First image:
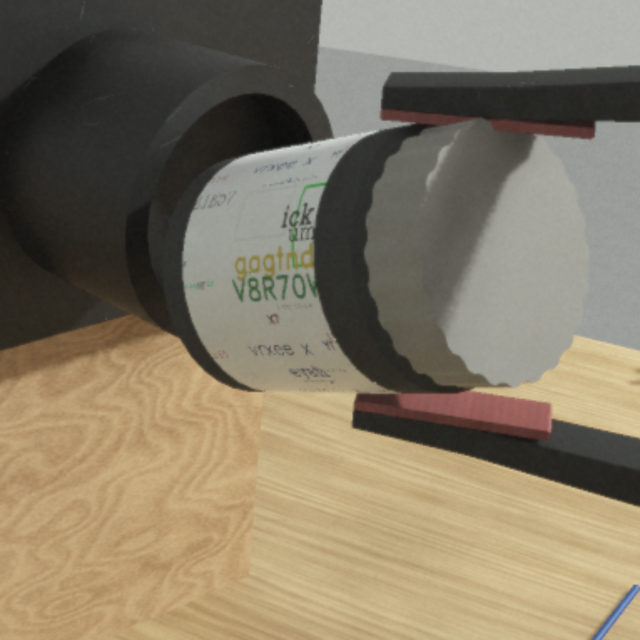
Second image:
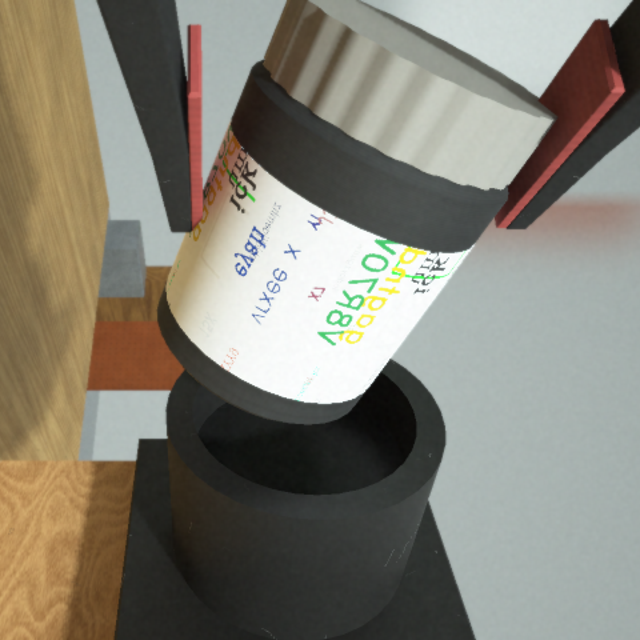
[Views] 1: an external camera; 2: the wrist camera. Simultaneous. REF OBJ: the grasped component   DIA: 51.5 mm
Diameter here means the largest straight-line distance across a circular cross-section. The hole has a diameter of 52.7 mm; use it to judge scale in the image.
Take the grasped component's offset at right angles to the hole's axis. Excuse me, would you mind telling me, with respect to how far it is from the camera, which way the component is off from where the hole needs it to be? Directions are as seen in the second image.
Too far from the camera
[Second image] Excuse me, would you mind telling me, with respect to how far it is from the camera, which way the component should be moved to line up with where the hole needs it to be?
Nearer the camera
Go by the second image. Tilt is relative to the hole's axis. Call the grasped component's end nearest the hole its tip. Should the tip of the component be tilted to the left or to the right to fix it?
The tip should be tilted to the right.
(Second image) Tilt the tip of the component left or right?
Right
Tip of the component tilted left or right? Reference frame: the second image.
Left
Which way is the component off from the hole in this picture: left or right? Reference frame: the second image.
left
